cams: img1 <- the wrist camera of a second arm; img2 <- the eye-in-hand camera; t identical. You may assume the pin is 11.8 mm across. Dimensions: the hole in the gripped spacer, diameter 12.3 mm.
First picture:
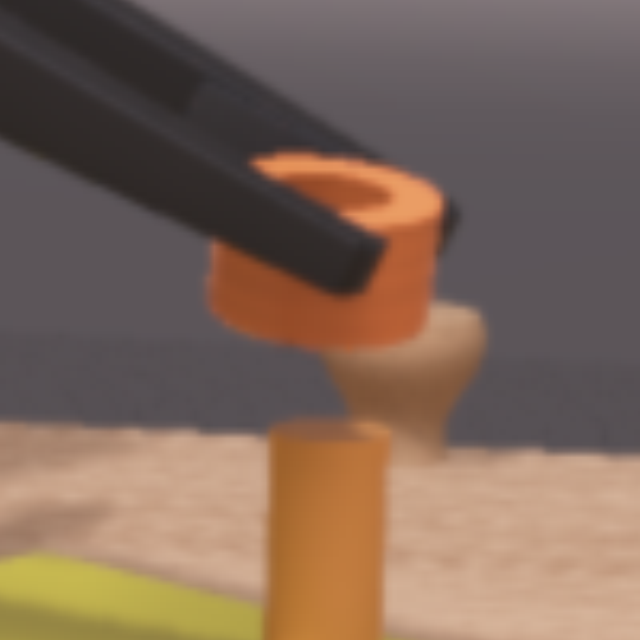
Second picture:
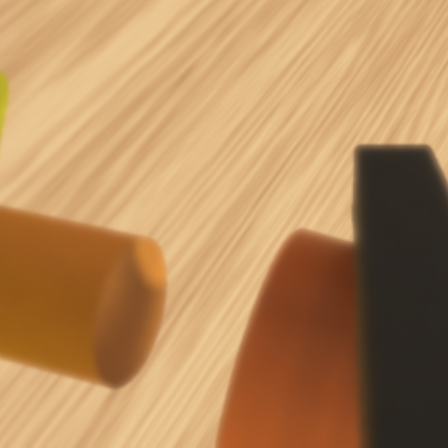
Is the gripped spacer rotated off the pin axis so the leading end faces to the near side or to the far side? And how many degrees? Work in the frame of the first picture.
10° to the far side
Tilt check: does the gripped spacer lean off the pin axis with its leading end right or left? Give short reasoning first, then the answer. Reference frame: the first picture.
Leading end at (317, 312)
10 mm back along its center line: (328, 215)
If it were straight, that would be at (320, 211)
The difference has a component of 7.5 px right
At about 10.21 px/mm, that's 7.5 / 10.21 = 0.7 mm
Its rear end leans asin(0.7 / 10) = 4° that way, so its leading end points left
Answer: Left
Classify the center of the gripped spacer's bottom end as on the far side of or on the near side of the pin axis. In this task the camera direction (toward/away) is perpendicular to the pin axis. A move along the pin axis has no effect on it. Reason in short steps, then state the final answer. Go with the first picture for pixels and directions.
The first picture: leading end at (317, 312), pin at (330, 430)
The second picture: leading end at (261, 369), pin at (131, 312)
Let g be the gap along the axis, d the offset away from the first picture's camera, and s the offset to the right in the first picture
s ≈ -1.7 mm
In the first picture it looks 11.4 mm out along the axis: 0.98 g + 0.19 d = 11.4
In the second picture it looks 1.8 mm across the axis (down is positive): -0.64 d - 0.77 s = 1.8
Solving: g = 11.8 mm, d = -0.8 mm
Answer: Near side
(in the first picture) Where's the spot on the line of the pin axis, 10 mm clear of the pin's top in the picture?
(333, 329)
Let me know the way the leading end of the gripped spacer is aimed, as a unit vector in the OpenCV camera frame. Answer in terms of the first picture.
[-0.11, 0.97, 0.22]
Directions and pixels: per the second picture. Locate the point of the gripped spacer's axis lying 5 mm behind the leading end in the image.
(324, 389)
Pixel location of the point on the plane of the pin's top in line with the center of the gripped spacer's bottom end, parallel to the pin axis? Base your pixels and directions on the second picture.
(123, 335)
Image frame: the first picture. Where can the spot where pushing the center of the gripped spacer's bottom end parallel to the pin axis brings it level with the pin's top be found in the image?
(313, 431)
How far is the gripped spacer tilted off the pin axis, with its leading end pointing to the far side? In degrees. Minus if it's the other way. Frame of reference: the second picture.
-11
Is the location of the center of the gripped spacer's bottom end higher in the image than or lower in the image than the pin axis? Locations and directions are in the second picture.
Lower
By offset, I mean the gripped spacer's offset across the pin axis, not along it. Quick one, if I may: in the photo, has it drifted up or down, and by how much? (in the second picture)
Down, 1.8 mm
